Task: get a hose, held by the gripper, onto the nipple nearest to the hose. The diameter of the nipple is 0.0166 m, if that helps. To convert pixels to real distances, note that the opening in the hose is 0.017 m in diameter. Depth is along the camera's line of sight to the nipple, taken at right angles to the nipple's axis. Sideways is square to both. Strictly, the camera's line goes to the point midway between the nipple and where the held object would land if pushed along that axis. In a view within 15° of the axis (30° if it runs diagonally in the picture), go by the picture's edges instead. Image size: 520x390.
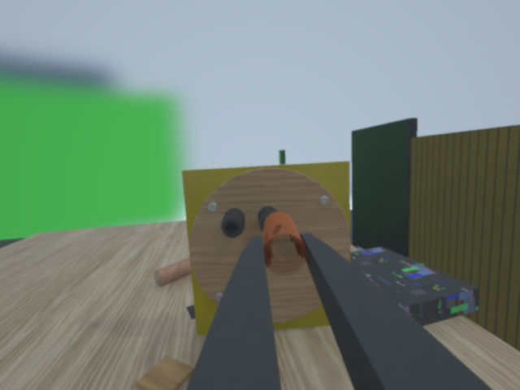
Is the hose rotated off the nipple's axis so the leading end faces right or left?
Right
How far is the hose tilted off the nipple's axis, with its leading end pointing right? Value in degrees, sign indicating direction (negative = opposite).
3
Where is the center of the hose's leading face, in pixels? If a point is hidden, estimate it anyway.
[278, 226]
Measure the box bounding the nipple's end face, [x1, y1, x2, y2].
[261, 216, 281, 235]
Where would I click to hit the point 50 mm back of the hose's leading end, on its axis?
[284, 253]
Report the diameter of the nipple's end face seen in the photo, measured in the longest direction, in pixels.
19 px
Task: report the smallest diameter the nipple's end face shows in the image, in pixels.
19 px
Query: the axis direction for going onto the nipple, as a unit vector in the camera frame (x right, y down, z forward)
[-0.03, -0.13, 0.99]
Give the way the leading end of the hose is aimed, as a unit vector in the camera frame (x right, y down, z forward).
[0.02, -0.13, 0.99]
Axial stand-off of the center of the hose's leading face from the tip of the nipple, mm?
Hard to tell from this far: roughly 0 to 19 mm. A closer look would help.
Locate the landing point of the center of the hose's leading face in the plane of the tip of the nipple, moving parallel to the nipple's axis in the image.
[278, 225]
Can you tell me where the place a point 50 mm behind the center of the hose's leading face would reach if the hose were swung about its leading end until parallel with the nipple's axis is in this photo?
[290, 253]
